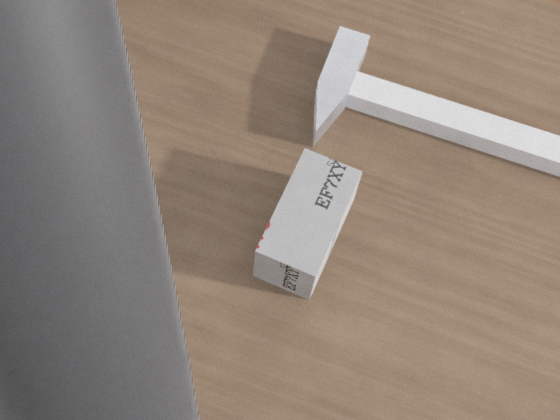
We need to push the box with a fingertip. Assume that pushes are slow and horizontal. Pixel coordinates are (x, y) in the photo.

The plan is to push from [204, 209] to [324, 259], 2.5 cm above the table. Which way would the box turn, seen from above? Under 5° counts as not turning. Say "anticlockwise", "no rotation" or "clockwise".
anticlockwise
